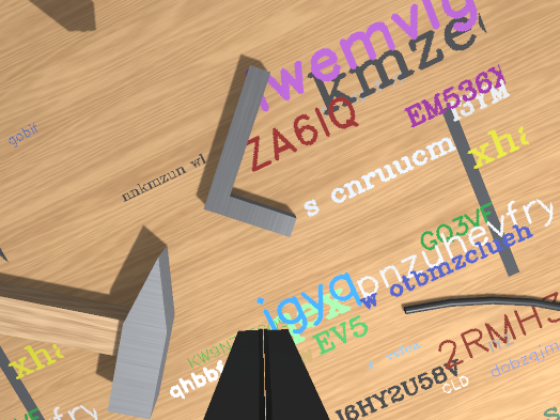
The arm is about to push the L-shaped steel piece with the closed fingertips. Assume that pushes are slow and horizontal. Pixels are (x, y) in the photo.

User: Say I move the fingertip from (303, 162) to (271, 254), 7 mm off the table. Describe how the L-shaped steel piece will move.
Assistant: It slides, and turns clockwise by about 30° (seen from above).
